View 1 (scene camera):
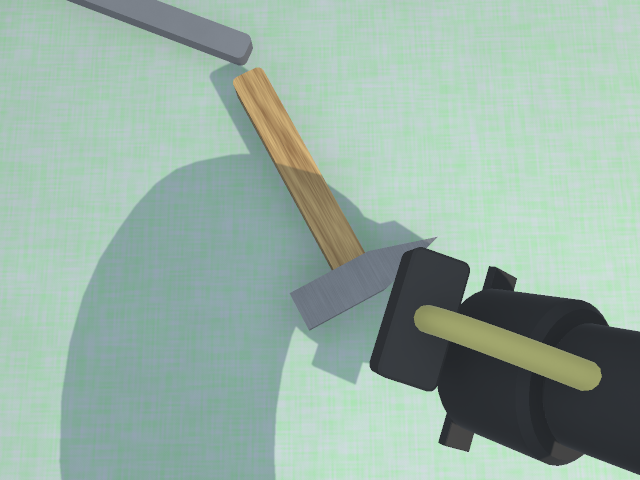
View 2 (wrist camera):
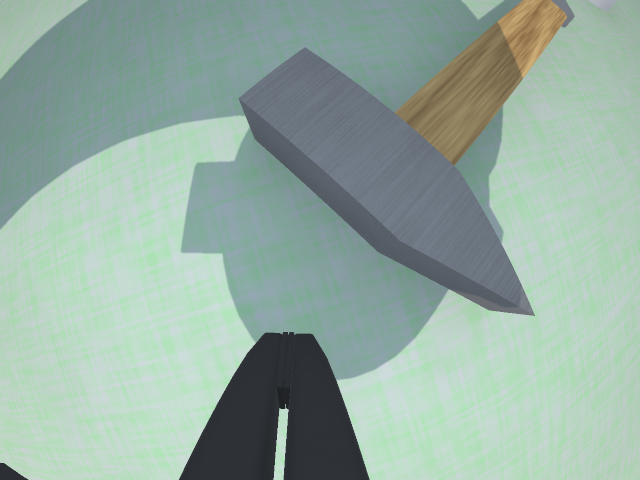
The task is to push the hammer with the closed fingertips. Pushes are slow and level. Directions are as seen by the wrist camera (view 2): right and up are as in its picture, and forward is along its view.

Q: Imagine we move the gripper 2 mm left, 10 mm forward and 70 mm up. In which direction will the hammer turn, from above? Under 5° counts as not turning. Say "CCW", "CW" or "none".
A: CW
